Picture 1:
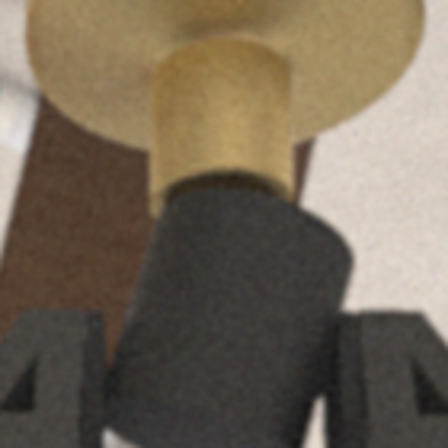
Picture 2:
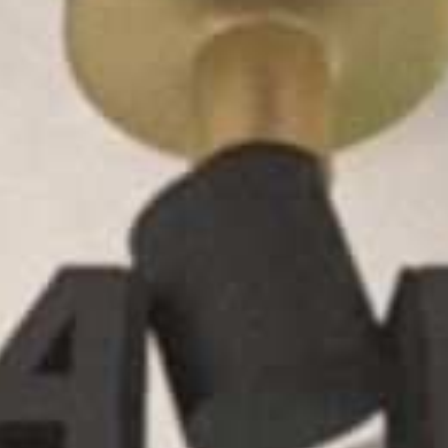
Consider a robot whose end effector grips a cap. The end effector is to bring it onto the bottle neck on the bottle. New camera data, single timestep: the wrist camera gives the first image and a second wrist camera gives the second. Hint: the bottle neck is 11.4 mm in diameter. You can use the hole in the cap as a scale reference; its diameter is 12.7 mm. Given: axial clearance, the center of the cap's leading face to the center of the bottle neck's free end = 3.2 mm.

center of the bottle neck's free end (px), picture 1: [221, 206]
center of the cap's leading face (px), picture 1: [255, 242]
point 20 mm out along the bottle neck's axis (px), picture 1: [221, 445]
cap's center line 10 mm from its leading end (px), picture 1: [221, 356]
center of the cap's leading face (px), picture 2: [226, 220]
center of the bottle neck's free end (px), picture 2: [260, 185]
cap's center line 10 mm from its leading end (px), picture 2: [262, 328]
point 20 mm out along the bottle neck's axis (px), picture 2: [263, 415]
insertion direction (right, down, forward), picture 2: [0.04, -0.91, 0.42]
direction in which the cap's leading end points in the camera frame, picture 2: [-0.22, -0.87, 0.43]
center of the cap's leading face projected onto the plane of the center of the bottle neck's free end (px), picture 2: [226, 186]
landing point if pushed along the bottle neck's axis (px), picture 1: [254, 205]

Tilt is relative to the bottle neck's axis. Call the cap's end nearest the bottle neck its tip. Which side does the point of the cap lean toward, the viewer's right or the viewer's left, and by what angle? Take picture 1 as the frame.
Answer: The viewer's right, 15°

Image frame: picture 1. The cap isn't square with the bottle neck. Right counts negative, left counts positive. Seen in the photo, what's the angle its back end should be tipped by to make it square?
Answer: -15°

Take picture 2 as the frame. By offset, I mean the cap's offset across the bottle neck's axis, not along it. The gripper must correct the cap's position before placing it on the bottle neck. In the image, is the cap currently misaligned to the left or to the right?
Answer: To the left

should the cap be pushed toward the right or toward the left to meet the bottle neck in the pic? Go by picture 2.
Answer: toward the right
